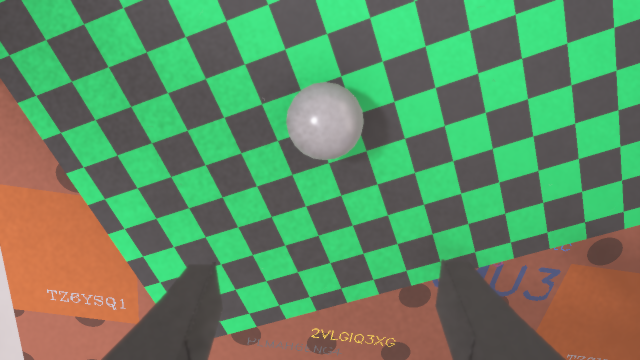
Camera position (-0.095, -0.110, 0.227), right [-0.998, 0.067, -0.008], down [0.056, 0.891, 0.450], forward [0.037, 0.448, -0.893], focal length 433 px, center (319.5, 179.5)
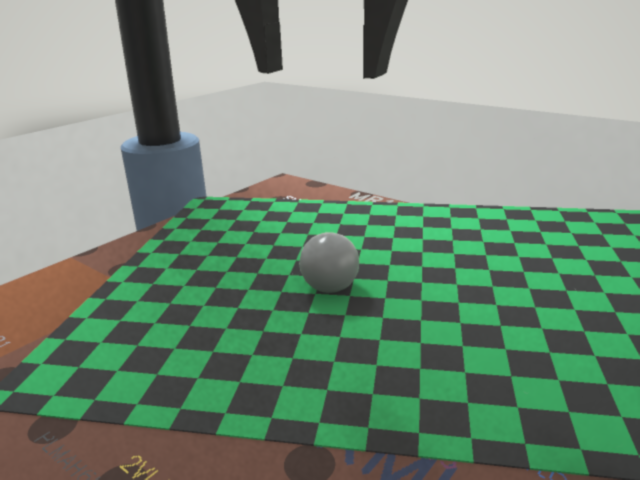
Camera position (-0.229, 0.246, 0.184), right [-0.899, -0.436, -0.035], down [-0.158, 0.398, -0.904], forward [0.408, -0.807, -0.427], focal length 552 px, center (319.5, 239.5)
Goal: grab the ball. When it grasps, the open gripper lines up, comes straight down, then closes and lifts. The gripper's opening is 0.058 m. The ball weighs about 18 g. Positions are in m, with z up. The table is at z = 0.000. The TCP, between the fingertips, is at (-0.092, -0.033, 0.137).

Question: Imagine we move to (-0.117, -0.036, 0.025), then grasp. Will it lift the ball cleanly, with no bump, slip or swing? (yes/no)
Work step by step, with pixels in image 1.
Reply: Open fingertips: (317, 127) and (435, 125)
Their height above the table: 0.025 m
Way in: a finger hits the ball at (316, 134).
Answer: no

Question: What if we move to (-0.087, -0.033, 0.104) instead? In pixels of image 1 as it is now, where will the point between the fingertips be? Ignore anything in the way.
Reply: (313, 218)

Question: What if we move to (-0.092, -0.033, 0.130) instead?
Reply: (328, 266)

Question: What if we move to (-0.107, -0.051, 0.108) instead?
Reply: (375, 173)

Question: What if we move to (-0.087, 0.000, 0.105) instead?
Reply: (319, 298)

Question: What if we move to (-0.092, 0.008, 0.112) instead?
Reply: (334, 327)

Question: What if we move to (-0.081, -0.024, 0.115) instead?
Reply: (296, 263)
